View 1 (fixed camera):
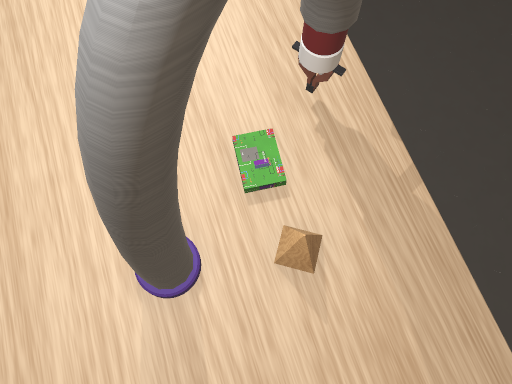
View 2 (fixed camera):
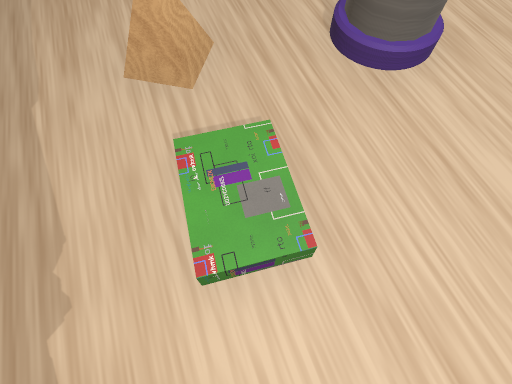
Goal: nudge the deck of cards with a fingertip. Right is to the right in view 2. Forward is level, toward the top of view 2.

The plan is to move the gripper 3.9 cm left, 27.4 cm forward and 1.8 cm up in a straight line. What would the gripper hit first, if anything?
Nothing
